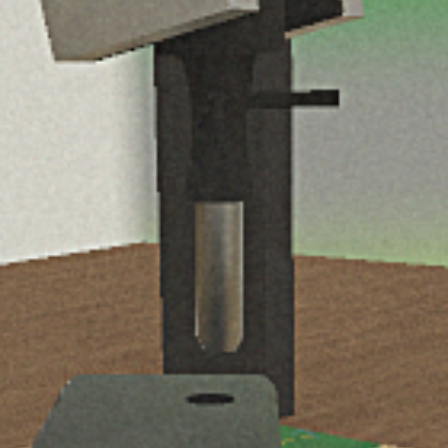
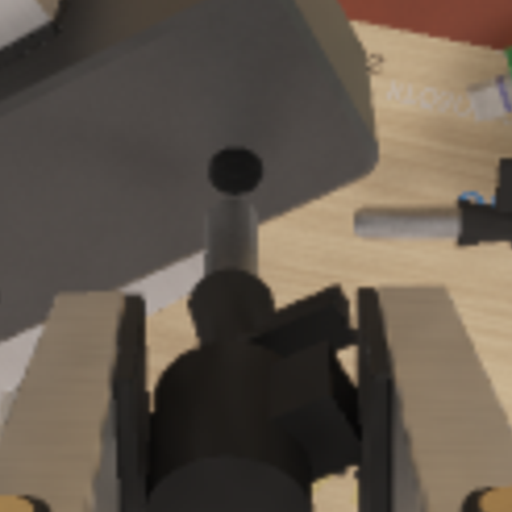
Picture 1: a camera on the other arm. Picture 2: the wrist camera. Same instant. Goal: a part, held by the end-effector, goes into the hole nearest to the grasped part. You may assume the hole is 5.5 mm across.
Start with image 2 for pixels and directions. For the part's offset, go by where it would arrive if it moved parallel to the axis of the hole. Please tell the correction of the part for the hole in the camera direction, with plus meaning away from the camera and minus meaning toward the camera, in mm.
-1.3 mm

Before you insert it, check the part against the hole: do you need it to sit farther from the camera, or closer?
Closer
